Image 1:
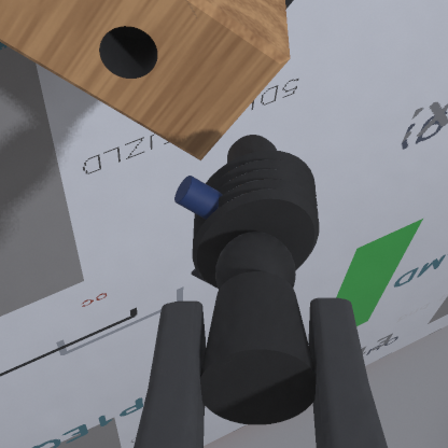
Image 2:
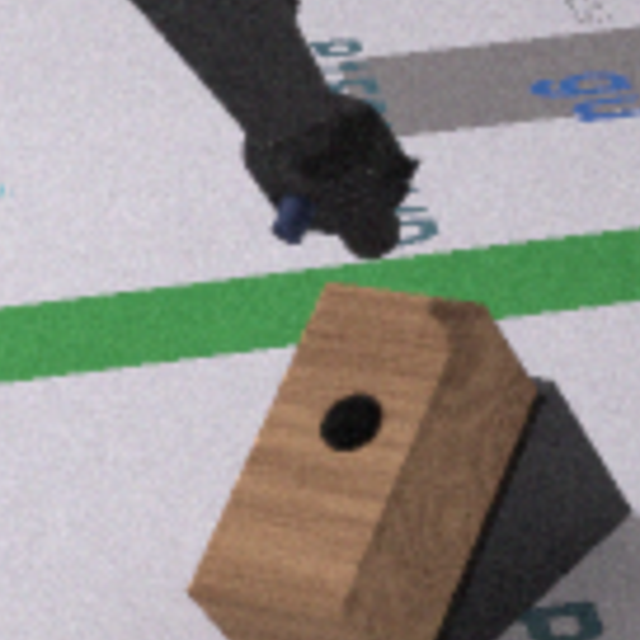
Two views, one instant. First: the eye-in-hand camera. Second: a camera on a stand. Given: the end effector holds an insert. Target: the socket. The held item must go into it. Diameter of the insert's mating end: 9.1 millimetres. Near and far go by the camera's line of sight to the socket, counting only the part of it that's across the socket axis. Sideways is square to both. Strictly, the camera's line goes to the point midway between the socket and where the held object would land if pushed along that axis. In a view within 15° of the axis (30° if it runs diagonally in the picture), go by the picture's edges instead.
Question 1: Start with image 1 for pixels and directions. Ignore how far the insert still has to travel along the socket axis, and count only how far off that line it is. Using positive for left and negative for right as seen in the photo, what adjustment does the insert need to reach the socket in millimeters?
+23.1 mm

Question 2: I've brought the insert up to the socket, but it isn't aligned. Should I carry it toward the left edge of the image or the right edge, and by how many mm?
The left edge, 23.1 mm

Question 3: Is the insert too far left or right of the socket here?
right

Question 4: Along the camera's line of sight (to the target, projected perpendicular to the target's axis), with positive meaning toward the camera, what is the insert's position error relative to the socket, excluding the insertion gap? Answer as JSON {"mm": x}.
{"mm": -11.5}

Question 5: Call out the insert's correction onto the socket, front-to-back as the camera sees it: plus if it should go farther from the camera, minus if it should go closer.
-11.5 mm

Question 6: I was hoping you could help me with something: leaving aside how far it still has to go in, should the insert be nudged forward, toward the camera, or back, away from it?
forward
